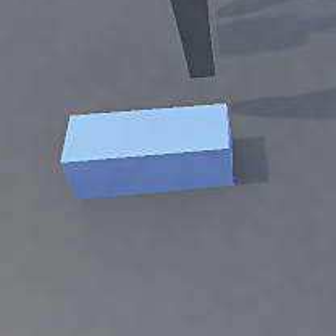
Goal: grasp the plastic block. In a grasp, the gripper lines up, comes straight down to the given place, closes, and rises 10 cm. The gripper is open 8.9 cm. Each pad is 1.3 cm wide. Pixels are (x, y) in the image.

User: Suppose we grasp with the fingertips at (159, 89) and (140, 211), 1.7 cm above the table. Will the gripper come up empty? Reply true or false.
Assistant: false
